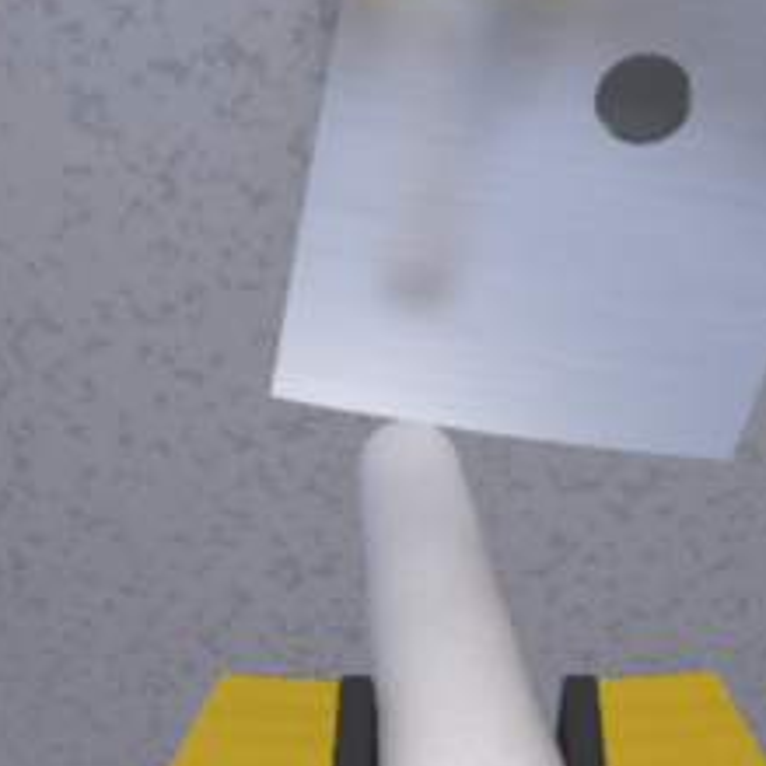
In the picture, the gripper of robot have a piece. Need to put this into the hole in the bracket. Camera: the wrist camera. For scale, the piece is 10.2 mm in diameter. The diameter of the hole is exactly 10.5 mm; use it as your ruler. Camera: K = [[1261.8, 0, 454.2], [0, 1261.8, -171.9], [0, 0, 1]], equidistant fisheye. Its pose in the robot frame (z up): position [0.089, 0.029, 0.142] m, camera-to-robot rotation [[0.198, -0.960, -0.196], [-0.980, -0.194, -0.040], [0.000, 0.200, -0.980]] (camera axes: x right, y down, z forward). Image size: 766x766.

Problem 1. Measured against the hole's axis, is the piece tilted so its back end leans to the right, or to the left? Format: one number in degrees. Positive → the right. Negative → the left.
7

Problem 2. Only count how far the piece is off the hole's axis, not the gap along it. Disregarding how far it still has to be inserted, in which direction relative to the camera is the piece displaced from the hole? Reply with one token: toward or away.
away

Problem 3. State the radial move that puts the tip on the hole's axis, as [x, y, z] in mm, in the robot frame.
[38.7, -17.2, 0.0]

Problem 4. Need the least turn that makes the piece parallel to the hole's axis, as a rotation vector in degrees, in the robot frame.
[-1, -24, 0]

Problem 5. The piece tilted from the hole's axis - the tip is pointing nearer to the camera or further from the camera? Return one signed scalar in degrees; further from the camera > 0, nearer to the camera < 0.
23

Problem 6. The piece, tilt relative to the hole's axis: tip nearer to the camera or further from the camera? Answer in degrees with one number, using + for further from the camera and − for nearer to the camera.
23
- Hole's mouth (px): (644,99)
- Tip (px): (408,465)
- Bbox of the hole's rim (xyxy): [594, 53, 693, 144]
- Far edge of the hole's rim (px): (646,144)
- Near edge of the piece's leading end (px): (400,420)
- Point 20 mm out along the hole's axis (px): (675,188)
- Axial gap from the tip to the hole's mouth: 1.7 cm
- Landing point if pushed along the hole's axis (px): (413,370)
